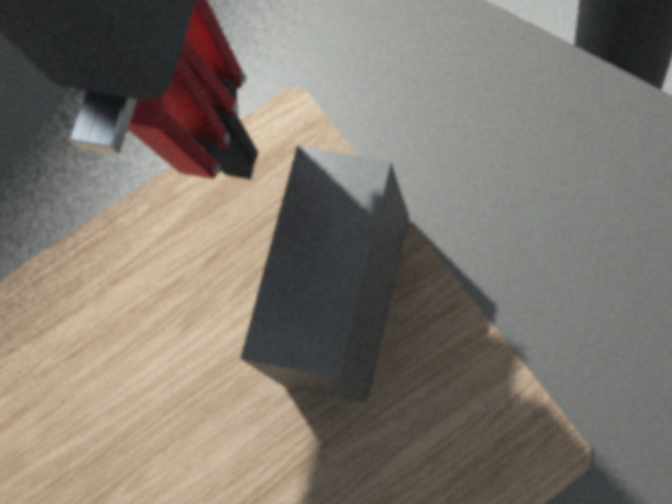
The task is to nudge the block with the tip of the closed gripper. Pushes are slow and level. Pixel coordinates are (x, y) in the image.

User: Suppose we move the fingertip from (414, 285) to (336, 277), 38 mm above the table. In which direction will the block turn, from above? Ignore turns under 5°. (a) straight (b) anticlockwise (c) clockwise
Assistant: a

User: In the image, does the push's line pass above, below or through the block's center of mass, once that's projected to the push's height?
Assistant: Through it

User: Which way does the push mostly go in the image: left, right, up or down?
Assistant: left
